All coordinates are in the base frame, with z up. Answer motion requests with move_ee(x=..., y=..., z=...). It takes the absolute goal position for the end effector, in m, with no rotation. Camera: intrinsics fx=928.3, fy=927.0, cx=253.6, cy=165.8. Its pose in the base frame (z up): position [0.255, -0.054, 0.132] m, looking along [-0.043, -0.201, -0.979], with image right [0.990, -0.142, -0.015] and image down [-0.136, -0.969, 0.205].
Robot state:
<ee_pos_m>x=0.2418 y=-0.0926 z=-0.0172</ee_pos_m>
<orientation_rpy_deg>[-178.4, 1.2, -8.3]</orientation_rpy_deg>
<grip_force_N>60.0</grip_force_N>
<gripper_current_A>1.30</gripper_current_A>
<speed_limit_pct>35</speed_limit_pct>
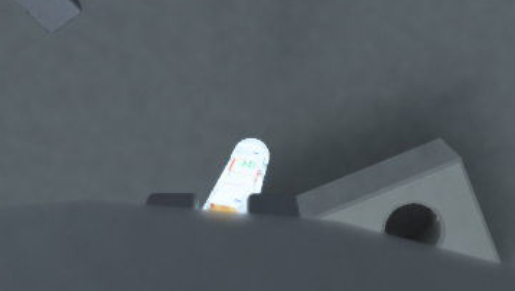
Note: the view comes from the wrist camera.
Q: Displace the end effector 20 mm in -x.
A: move_ee(x=0.2218, y=-0.0926, z=-0.0172)
